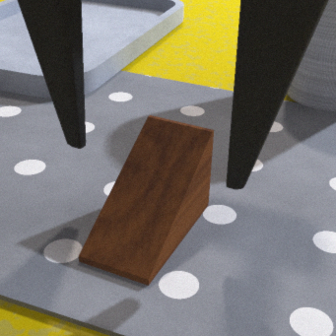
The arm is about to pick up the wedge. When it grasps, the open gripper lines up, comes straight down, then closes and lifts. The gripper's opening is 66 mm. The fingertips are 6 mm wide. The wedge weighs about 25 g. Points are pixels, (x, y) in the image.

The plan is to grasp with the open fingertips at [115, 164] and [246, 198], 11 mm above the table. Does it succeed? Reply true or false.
true
